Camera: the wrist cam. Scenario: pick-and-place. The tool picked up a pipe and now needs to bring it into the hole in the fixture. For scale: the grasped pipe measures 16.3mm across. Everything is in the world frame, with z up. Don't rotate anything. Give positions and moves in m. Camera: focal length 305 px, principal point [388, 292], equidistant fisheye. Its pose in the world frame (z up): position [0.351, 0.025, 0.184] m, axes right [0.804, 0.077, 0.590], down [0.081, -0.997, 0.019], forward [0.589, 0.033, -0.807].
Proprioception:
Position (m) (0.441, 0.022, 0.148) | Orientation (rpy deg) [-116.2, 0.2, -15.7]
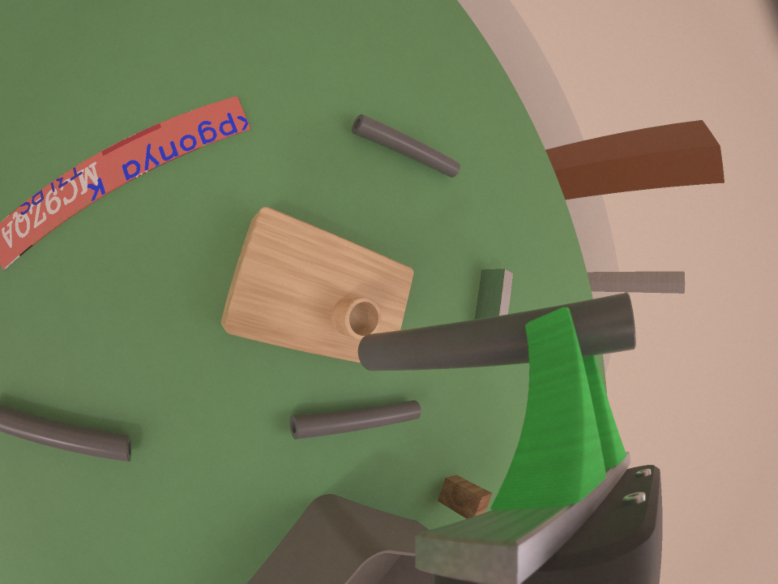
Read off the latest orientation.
[-116.2, 0.2, -15.7]

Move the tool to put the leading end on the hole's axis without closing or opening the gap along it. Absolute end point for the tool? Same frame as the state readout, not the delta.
(0.455, 0.034, 0.148)

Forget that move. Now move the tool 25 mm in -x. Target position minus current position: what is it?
(-0.025, 0.000, 0.000)
